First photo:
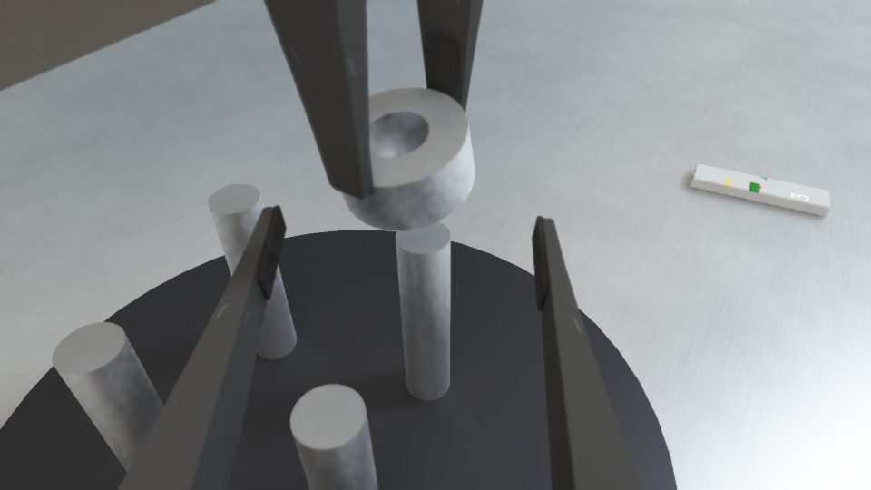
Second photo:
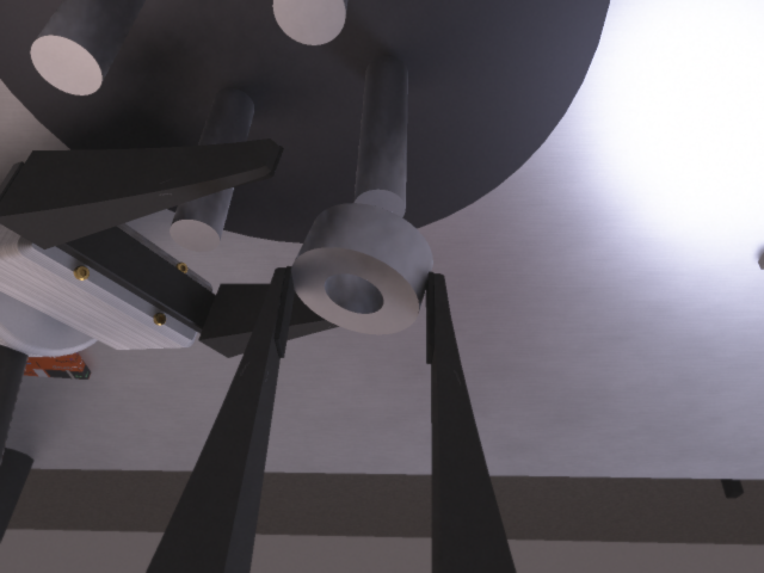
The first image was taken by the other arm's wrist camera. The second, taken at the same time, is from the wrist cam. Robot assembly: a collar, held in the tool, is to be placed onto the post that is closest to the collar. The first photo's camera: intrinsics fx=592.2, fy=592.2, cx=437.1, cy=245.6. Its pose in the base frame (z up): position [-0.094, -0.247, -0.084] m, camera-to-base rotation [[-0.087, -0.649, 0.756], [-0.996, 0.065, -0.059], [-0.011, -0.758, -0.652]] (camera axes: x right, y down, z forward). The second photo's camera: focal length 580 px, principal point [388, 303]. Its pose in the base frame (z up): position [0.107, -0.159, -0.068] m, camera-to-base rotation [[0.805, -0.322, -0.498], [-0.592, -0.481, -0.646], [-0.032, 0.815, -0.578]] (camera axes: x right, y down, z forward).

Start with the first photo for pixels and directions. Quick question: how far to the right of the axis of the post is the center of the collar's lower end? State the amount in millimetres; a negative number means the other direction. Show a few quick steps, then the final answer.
Leading end at [408, 179], post at [423, 235]
Gap along the axis ≈ 18.2 mm
Pushed straight on, it lands at [411, 235]
Its miss has a component of 11.4 px to the left
Scale that way ≈ 3.68 px/mm
Offset = 11.4 / 3.68 = 3.1 mm
Answer: -3.1

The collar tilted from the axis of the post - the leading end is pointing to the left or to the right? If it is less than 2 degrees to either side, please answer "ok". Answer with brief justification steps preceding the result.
Leading end at [408, 179]
10 mm back along its center line: [400, 150]
If it were straight, that would be at [406, 144]
The difference has a component of 6.4 px to the left
At about 4.17 px/mm, that's 6.4 / 4.17 = 1.5 mm
Its back end leans asin(1.5 / 10) = 9° that way, so its leading end points to the right
Answer: Right

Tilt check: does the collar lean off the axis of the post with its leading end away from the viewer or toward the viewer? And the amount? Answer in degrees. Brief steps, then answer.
If it were straight, the collar would be seen about 56° from end-on
It's seen about 46° from end-on
Its back end leans 56 - 46 = 10° toward the viewer, so its leading end points away from the viewer
Answer: Away, 10 degrees
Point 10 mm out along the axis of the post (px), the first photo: [422, 206]
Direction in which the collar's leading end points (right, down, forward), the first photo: [0.15, 0.61, 0.78]
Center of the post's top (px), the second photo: [379, 208]
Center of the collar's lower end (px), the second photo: [371, 250]
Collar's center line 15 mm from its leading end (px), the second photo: [354, 293]
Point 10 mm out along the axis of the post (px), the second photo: [378, 234]
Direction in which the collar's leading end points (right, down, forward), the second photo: [0.27, -0.77, 0.57]
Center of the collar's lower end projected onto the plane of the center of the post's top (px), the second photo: [374, 201]
